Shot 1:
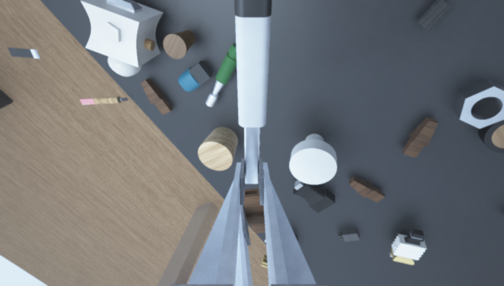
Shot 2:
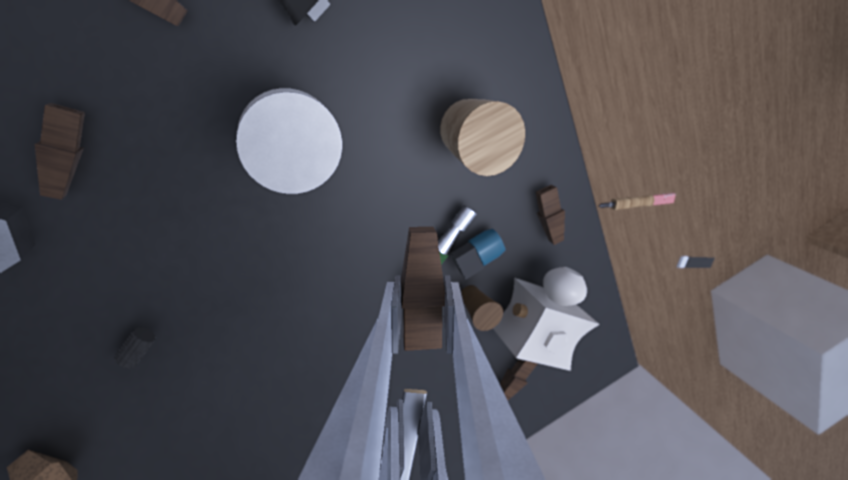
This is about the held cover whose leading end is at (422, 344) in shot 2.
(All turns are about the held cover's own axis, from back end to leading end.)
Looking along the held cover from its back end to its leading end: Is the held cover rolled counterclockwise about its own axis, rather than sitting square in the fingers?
Yes

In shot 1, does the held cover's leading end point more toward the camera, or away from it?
Toward
